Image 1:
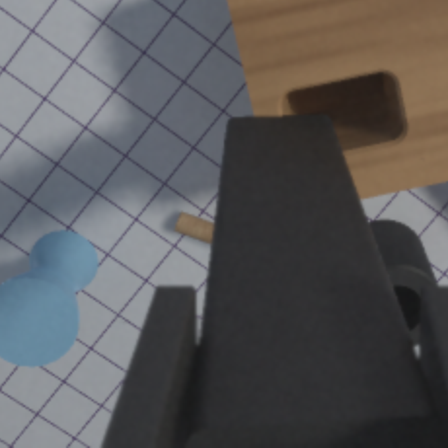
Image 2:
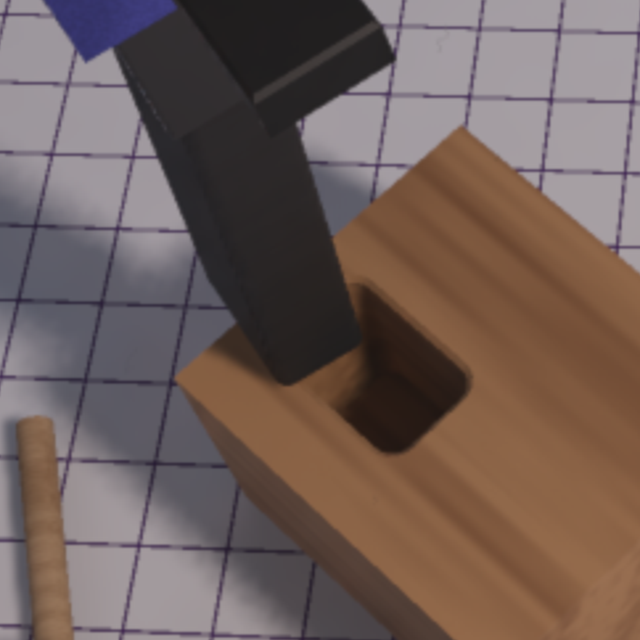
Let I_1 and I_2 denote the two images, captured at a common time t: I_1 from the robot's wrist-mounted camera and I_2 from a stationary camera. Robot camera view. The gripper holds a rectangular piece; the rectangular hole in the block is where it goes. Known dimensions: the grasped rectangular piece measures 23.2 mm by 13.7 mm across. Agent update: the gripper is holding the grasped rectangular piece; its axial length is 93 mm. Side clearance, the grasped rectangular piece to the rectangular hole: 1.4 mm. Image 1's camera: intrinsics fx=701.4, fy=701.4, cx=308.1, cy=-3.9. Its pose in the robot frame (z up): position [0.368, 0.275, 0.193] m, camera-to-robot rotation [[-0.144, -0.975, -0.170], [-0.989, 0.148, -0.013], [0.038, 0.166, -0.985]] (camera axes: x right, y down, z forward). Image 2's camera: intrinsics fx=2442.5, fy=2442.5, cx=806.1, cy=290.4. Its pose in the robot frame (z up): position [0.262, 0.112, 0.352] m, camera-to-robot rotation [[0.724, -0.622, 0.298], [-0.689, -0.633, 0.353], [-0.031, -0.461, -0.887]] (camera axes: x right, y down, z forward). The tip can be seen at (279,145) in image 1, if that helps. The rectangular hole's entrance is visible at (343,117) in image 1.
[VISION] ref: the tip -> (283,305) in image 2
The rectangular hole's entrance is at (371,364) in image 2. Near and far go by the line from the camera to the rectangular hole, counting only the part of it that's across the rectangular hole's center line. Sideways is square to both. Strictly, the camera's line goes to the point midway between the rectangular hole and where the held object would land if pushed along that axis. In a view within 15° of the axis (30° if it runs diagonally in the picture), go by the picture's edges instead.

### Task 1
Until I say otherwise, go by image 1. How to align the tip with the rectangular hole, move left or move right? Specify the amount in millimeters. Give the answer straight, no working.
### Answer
Right, 15 mm

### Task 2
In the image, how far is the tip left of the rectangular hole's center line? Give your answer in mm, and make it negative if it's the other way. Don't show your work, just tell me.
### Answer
15

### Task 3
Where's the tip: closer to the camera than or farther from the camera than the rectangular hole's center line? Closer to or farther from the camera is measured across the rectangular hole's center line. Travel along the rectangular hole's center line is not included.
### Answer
Farther

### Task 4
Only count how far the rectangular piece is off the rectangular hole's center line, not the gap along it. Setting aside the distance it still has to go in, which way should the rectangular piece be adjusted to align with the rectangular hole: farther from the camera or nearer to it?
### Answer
Nearer

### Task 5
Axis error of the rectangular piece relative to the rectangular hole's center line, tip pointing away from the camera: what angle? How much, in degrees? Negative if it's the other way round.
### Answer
2

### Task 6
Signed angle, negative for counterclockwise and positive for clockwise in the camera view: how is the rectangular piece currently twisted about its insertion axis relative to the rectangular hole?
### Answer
12°

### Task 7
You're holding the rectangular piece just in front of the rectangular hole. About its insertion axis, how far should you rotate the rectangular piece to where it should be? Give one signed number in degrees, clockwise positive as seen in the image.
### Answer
-12°

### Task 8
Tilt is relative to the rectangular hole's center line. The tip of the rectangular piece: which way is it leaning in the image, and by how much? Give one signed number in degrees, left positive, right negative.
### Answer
3°

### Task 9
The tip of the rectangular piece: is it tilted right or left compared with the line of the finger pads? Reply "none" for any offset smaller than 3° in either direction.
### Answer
Left
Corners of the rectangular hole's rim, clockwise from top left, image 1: (278,94), (393,70), (406,139), (293,163)
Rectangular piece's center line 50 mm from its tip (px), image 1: (291,256)
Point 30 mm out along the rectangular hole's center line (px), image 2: (327,263)
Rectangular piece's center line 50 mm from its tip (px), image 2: (217,123)
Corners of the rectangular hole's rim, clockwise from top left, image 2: (266,347), (352,271), (476,380), (390,460)
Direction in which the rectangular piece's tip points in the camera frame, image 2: [-0.03, 0.46, 0.89]
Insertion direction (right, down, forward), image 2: [0.03, 0.46, 0.89]
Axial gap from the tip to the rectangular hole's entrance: 2 mm
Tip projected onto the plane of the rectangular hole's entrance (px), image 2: (287,312)
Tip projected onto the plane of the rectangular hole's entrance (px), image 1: (279,141)
